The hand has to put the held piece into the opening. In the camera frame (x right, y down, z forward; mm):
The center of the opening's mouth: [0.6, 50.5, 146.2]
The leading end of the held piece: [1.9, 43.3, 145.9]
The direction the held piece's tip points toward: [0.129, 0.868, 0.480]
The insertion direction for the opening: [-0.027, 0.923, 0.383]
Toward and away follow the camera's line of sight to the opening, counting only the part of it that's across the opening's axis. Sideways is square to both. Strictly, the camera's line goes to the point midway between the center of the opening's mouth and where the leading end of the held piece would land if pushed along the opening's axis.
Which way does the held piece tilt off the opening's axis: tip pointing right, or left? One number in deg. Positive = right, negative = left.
9
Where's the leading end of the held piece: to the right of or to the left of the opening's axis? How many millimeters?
Right, 1.0 mm
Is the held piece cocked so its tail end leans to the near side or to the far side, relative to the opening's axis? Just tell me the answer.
Near side
